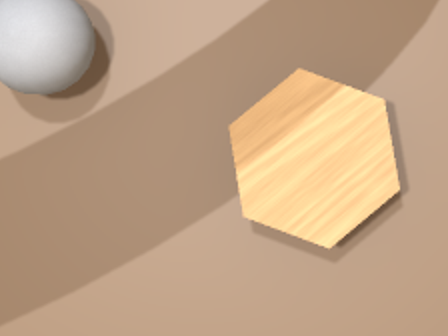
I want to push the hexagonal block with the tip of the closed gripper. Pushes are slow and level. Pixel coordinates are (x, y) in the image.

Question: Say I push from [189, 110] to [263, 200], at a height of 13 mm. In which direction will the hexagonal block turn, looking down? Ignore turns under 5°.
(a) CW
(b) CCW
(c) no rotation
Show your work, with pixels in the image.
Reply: In the image, it goes mostly down.
The center of mass is at [315, 157].
The push's line passes left of the center of mass.
Pushing down, left of the center of mass, turns it counterclockwise.
Answer: b
